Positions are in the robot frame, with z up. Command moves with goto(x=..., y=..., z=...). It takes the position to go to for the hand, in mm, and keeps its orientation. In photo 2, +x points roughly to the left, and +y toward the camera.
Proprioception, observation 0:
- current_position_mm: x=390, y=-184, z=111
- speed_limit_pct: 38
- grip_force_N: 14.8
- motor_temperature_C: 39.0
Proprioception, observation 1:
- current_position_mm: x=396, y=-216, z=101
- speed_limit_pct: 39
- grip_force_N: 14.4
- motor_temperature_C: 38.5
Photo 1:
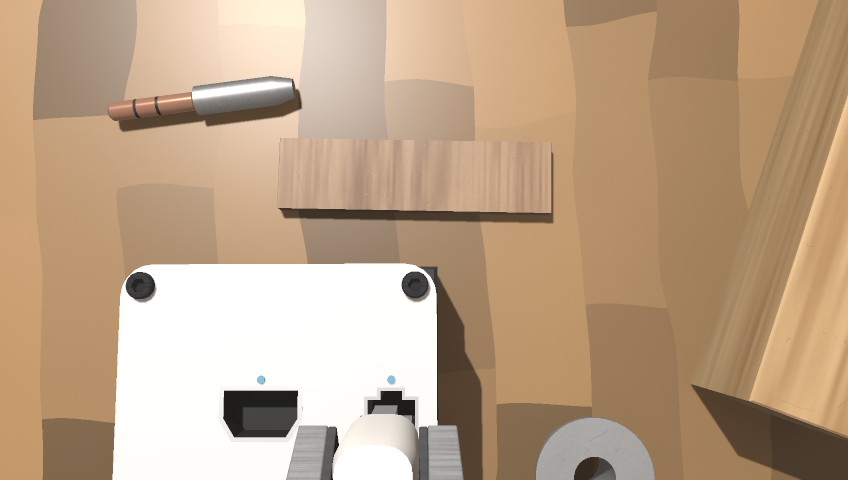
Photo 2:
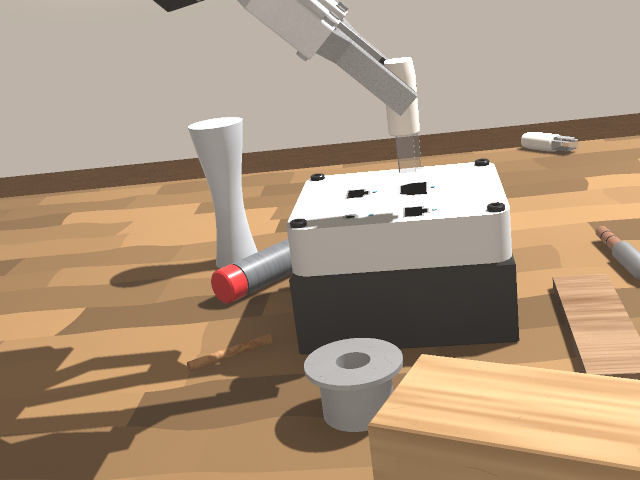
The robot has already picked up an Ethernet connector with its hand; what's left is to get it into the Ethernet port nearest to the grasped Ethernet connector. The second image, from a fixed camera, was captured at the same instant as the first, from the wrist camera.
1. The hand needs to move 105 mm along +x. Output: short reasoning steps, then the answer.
Now at x=396, y=-216, z=101
Move by x=105, y=0, z=0
x: 396 + 105 = 501
y: -216 + 0 = -216
z: 101 + 0 = 101
=> goto(x=501, y=-216, z=101)
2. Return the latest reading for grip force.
14.4 N
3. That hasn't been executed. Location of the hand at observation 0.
x=390, y=-184, z=111
